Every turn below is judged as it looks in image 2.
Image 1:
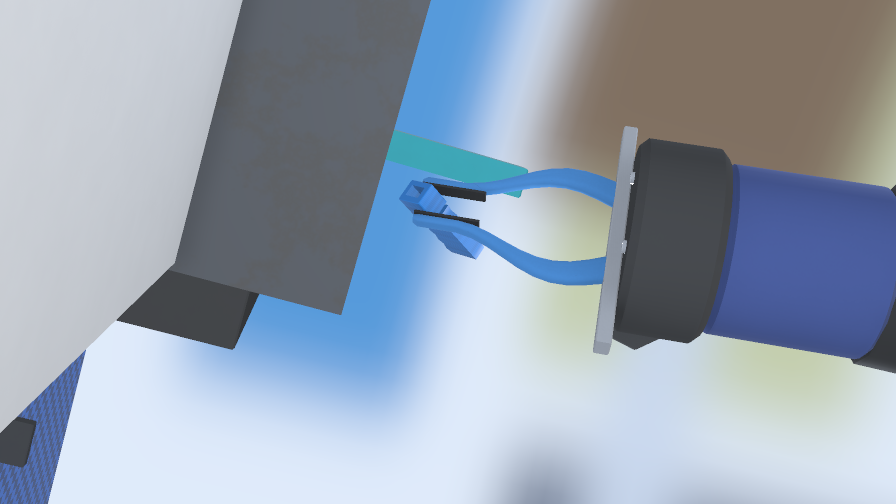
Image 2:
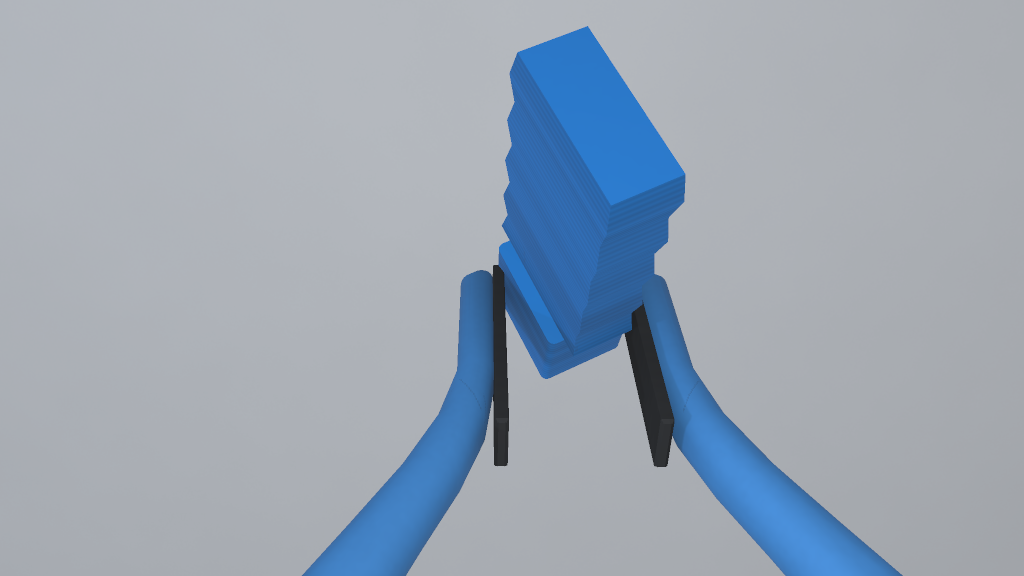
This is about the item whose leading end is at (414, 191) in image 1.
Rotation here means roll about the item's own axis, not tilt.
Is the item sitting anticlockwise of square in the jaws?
yes
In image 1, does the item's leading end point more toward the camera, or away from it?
toward
